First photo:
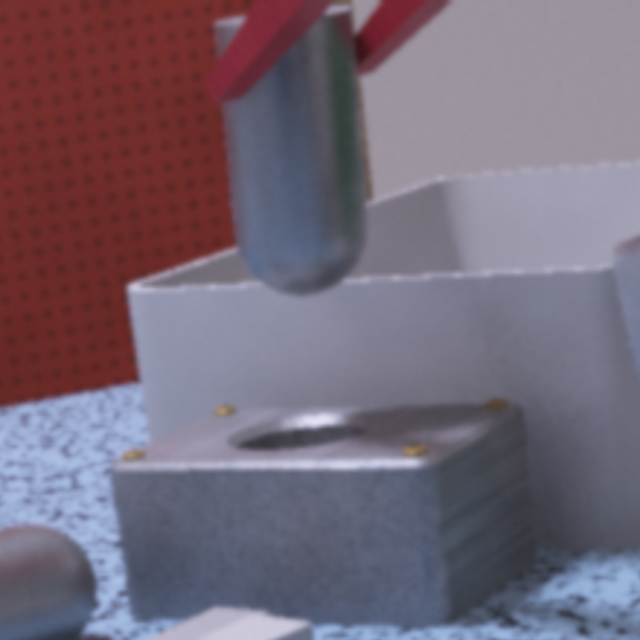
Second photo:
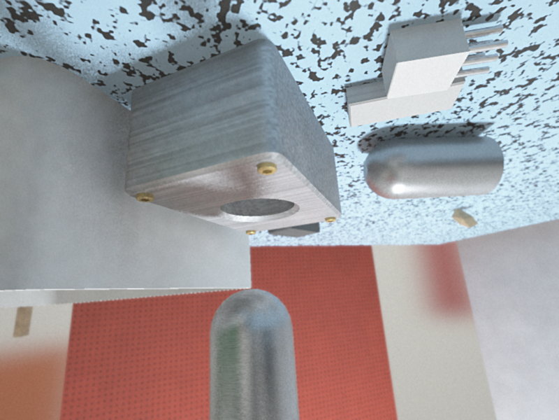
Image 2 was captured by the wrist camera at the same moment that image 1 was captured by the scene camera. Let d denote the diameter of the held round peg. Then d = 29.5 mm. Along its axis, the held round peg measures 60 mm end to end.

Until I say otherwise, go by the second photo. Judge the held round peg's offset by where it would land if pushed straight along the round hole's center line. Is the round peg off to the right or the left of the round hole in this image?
The left

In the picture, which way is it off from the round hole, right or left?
left

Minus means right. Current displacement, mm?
4.4 mm

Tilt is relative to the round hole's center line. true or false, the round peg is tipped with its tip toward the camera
false

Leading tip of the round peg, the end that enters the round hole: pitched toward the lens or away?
Away

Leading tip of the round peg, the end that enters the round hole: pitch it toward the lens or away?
Toward the lens

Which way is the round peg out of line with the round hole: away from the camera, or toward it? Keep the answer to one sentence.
It is out of line toward the camera.

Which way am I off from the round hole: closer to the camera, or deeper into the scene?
Closer to the camera.
